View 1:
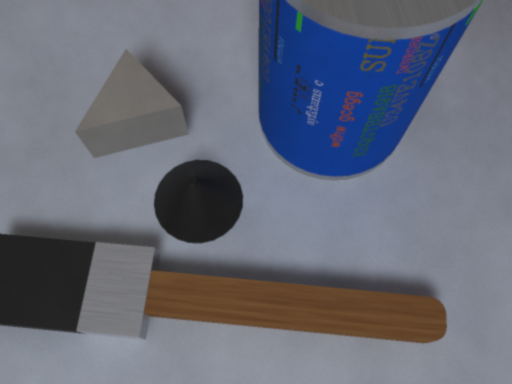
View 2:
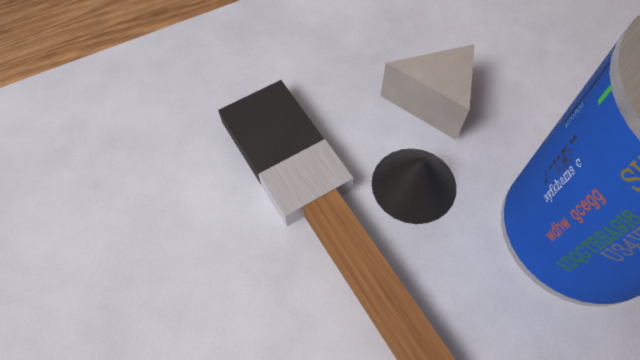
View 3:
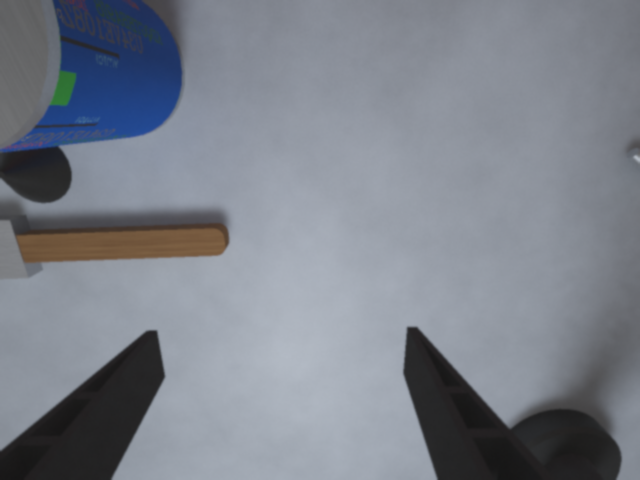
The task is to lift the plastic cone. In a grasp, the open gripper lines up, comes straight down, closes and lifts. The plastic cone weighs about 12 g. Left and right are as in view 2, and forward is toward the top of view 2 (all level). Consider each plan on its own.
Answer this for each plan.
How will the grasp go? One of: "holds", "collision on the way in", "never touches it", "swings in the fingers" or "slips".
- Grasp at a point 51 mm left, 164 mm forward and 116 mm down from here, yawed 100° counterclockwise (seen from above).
collision on the way in
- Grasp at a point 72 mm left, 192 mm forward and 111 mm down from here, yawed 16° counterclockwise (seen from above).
collision on the way in
